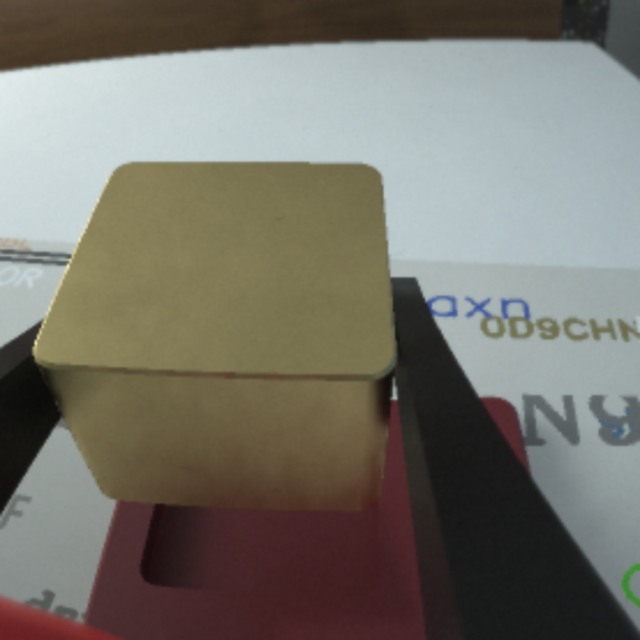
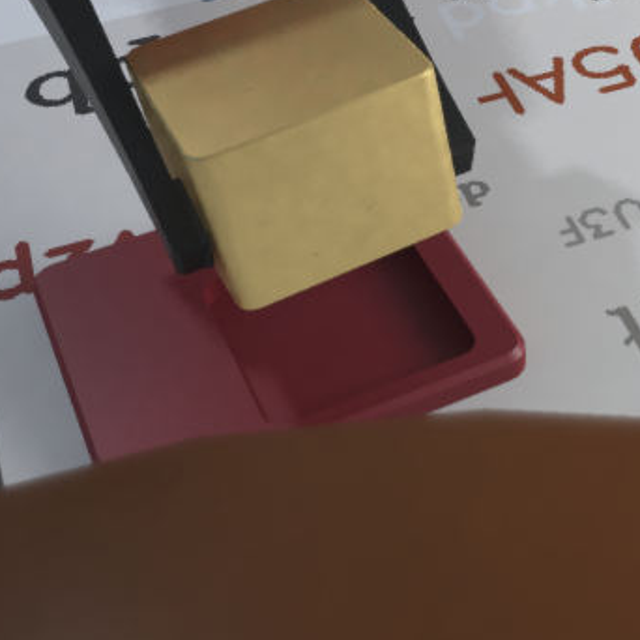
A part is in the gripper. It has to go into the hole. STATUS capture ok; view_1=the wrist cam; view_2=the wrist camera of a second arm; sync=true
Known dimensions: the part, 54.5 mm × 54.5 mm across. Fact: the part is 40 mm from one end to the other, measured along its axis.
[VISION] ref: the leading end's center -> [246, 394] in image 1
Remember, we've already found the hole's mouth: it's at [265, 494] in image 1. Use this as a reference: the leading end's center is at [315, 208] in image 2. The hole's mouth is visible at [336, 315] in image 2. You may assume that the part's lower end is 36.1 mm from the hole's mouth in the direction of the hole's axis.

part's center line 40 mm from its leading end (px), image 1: [225, 248]
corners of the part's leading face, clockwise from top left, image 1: [148, 302], [369, 306], [378, 509], [97, 496]
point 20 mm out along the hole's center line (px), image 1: [255, 444]
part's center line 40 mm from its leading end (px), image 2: [272, 59]
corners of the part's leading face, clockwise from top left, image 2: [175, 195], [375, 118], [466, 221], [245, 315]
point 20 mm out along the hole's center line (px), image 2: [325, 257]
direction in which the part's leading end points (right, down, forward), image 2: [0.12, 0.75, 0.65]
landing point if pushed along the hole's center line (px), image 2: [336, 315]
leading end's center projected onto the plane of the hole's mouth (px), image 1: [266, 494]
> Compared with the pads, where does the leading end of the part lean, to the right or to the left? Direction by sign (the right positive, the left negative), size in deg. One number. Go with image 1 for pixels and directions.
-2.7
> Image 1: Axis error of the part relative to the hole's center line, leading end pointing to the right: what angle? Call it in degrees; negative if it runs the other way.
-1.2
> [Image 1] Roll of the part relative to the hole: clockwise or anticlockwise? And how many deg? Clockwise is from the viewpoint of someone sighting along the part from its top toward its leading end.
anticlockwise, 1.5 deg
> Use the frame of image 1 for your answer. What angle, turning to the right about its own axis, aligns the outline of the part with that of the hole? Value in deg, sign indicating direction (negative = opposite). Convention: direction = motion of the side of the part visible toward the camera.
-1.5
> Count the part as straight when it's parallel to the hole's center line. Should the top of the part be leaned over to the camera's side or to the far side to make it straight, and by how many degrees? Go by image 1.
To the far side, 6.7 degrees.
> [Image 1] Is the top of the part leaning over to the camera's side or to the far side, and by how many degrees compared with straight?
To the camera's side, 6.7 degrees.
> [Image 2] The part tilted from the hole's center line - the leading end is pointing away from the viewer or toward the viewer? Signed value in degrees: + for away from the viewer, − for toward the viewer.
-5.3
